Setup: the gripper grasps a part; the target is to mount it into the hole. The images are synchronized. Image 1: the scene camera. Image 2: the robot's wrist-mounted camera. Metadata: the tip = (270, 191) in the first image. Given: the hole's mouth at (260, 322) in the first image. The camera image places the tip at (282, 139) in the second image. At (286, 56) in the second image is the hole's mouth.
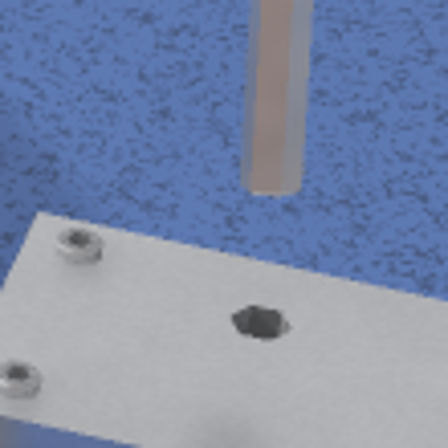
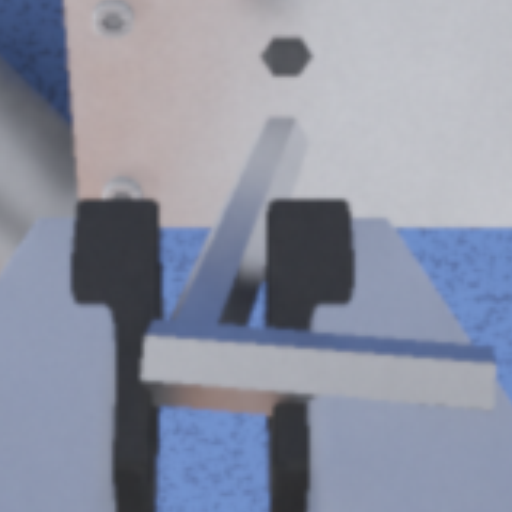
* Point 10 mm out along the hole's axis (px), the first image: (274, 236)
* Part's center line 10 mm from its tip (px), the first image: (276, 87)
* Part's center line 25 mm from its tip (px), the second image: (253, 211)
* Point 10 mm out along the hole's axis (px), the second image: (289, 104)
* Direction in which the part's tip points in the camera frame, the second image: [0.14, -0.30, 0.94]
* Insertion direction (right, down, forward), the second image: [0.00, -0.60, 0.80]
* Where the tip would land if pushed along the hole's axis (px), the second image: (277, 63)
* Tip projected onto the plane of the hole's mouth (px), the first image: (248, 325)
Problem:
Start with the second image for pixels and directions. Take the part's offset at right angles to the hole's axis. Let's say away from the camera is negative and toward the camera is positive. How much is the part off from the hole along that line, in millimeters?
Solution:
-1 mm
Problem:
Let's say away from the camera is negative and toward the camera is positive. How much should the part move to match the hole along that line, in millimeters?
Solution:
+1 mm
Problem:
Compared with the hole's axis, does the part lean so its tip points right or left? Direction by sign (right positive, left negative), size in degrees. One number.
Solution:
7
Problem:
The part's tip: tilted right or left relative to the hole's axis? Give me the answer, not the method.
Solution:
Right
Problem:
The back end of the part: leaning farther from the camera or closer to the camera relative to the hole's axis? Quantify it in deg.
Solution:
20° closer
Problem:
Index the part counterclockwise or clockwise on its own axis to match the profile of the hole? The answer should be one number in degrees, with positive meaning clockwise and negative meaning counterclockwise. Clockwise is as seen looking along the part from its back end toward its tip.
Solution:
0
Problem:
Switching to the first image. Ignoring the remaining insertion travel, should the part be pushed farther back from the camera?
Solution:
Yes.
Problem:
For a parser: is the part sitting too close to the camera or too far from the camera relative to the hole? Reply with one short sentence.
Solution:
It is too close to the camera.
